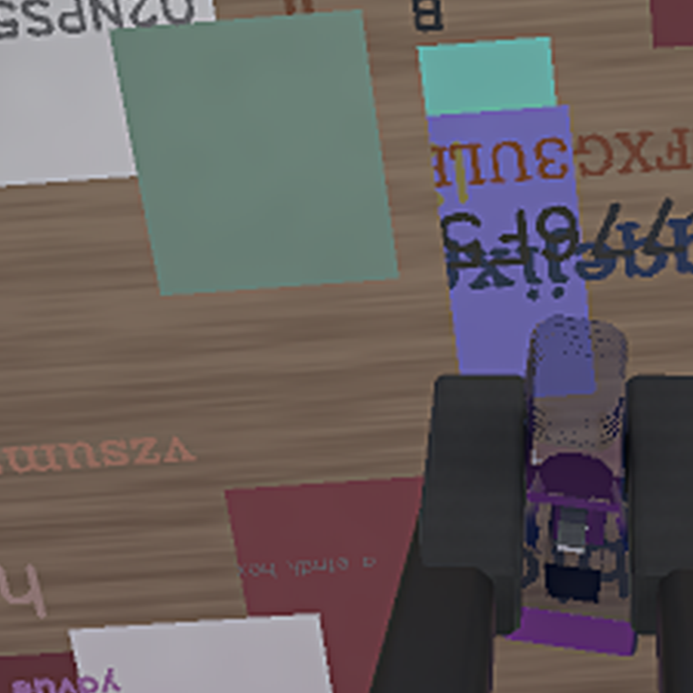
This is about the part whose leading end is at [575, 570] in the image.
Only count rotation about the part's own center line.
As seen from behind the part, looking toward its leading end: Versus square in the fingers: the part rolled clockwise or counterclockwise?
Clockwise

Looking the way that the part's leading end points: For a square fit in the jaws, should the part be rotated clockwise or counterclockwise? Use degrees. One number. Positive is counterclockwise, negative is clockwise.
6.8
